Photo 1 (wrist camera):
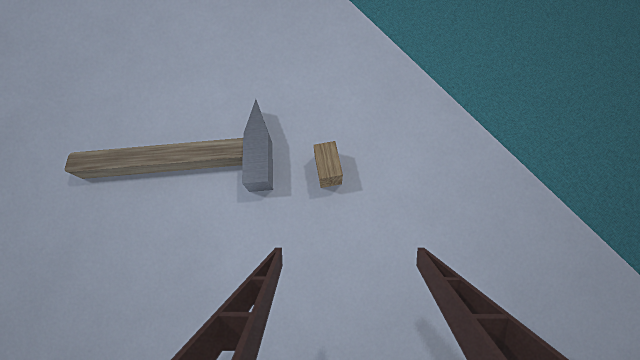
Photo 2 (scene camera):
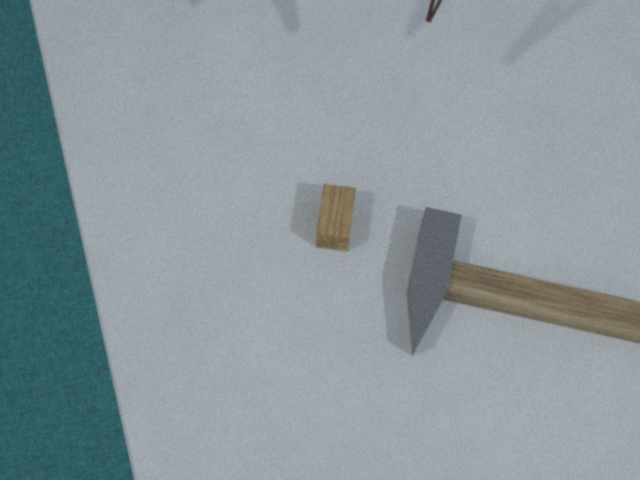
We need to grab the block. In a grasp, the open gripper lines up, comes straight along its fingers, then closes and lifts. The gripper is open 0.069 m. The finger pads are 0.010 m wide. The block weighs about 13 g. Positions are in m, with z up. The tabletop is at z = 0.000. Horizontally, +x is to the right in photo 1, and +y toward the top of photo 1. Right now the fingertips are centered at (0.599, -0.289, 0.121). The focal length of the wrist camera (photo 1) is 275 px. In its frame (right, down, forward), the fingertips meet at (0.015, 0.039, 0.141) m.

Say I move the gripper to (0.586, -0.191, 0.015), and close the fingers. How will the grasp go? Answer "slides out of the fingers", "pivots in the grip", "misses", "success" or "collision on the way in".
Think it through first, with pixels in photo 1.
Open fingertips: (291, 167) and (359, 166)
Their height above the table: 0.015 m
Way in: clear.
The fingers overlap it by 0.017 m from their tips.
Width at the pads: 0.023 m
Once gripped, the pads press on it head-on.
Weight: about 13 g
Center of mass: (327, 164)
The pads can hold that.
Answer: success

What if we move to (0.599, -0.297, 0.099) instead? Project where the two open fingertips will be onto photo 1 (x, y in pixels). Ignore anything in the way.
(287, 273) and (407, 274)

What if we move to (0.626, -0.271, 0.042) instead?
(332, 242) and (419, 242)
